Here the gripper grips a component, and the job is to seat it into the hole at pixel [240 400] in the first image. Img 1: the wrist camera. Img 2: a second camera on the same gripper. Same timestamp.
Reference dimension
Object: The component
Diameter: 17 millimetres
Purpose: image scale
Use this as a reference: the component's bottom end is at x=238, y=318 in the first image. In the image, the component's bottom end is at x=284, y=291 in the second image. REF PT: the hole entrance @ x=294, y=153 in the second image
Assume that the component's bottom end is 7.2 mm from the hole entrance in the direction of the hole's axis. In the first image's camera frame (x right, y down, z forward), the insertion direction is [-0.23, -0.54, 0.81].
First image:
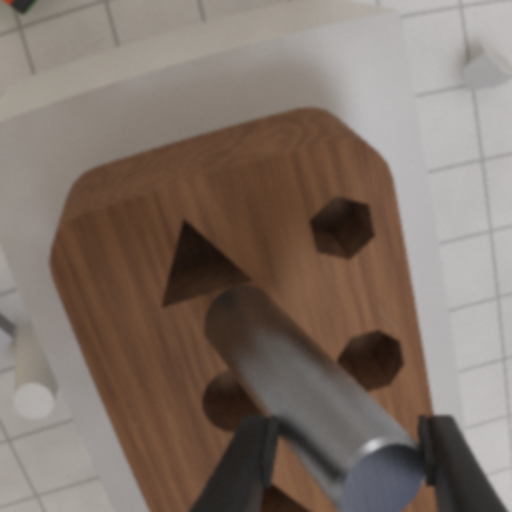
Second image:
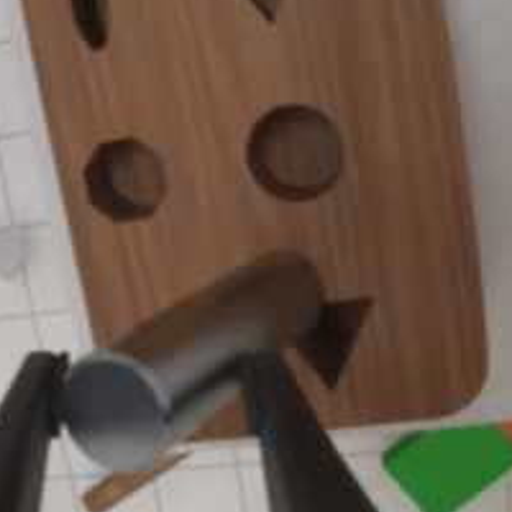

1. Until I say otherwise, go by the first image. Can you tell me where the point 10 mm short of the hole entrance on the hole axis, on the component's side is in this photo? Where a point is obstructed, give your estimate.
x=245, y=421

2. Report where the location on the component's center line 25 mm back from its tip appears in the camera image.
x=280, y=366

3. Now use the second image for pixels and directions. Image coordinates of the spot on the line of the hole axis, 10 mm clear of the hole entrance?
x=289, y=160

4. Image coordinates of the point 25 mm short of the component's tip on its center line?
x=235, y=326

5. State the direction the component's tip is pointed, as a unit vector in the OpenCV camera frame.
[0.44, -0.32, 0.84]

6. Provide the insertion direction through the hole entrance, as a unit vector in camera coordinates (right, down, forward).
[0.23, -0.35, 0.91]

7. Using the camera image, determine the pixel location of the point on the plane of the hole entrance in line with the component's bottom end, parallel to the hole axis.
x=287, y=282

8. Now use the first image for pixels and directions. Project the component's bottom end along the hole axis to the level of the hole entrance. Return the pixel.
x=235, y=306

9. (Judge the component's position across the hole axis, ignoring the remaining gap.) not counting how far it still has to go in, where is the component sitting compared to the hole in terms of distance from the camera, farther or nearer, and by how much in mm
nearer, 25.1 mm

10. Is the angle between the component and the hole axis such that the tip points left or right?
left

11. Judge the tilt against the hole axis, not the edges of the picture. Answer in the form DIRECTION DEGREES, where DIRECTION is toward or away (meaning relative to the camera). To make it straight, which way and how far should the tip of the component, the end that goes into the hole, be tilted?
away 2

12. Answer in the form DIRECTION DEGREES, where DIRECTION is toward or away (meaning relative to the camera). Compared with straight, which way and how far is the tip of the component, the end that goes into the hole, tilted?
toward 2

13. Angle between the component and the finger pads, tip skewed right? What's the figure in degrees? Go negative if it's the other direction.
-26

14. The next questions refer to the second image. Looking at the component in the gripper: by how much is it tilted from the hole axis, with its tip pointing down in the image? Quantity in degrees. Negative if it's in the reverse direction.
0
